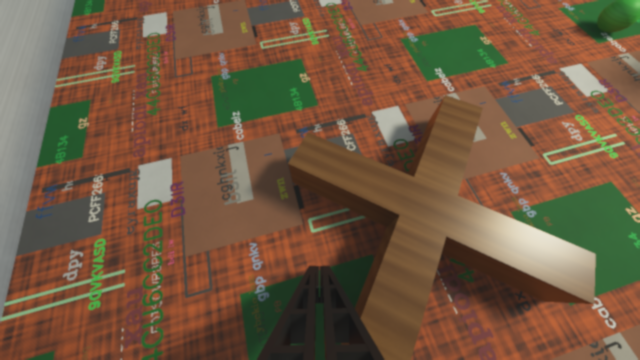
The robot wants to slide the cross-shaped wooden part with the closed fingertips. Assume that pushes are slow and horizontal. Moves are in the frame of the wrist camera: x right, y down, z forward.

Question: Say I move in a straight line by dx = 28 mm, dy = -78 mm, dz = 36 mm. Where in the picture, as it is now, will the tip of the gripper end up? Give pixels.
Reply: (358, 144)

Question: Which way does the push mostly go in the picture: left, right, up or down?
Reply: up

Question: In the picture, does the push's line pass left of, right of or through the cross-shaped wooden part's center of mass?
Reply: Left of it

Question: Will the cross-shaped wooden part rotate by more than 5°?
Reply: Yes

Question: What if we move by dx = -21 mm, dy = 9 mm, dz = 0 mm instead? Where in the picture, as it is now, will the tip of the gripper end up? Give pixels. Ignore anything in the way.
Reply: (282, 288)

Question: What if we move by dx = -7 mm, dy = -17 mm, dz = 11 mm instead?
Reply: (308, 237)
